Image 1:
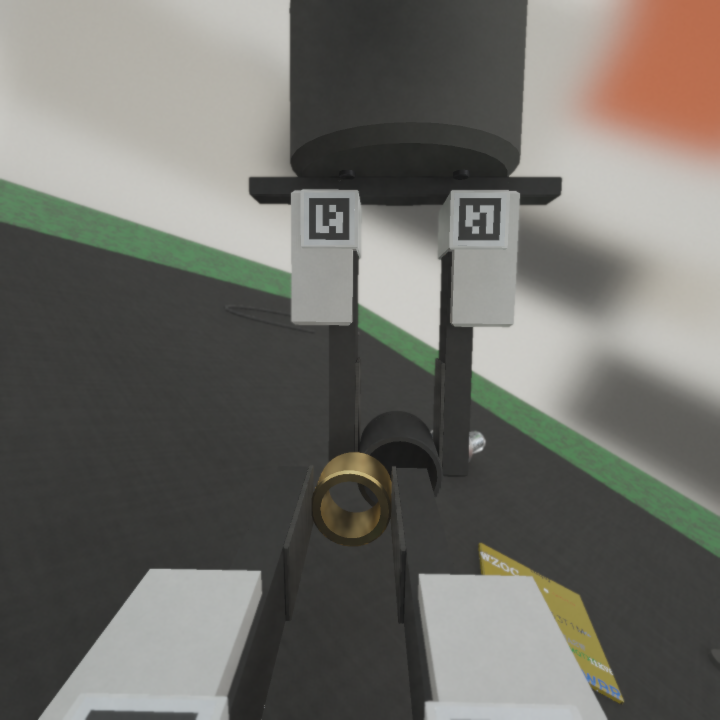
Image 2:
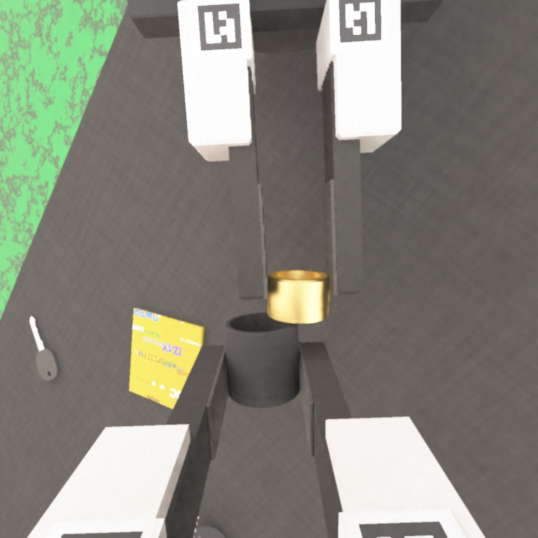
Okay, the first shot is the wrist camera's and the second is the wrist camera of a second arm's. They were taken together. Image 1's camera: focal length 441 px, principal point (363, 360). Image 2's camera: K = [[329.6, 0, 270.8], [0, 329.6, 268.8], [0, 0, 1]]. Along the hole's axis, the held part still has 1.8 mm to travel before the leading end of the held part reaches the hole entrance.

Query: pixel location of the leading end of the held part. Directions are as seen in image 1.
(355, 487)
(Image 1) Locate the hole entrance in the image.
(399, 476)
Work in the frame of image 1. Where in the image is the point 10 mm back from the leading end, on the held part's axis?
(352, 502)
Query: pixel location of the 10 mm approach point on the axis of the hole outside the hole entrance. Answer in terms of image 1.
(401, 492)
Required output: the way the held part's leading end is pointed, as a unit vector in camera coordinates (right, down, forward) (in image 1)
[0.07, -0.15, 0.99]
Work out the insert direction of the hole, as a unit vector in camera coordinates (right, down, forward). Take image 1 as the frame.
[0.04, -0.18, 0.98]
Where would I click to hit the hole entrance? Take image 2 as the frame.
(261, 321)
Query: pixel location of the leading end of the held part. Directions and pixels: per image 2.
(297, 313)
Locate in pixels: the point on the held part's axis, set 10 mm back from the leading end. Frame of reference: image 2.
(298, 286)
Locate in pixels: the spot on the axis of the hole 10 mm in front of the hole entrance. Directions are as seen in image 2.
(260, 294)
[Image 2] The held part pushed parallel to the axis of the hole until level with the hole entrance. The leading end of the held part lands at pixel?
(298, 318)
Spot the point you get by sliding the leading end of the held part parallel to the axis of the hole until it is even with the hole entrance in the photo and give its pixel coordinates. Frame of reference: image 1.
(355, 484)
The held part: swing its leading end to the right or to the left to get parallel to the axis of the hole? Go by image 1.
Left
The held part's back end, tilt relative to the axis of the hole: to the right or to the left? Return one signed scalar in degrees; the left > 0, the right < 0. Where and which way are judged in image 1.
+2
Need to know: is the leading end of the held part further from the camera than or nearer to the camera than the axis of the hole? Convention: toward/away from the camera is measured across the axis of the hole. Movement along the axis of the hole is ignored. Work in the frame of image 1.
Further
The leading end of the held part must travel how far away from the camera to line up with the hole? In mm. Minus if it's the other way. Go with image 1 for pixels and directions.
-3
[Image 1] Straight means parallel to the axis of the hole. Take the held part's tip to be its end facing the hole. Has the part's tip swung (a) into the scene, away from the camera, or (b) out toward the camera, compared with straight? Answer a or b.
a
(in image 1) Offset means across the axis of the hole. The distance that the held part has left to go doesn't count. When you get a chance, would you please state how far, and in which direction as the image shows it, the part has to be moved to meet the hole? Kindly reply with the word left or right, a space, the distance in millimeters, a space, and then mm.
right 13 mm
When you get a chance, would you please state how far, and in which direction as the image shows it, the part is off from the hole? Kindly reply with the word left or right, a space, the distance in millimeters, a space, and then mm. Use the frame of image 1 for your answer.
left 13 mm
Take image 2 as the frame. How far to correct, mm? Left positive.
13 mm
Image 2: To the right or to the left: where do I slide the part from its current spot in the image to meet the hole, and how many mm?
To the left, 13 mm
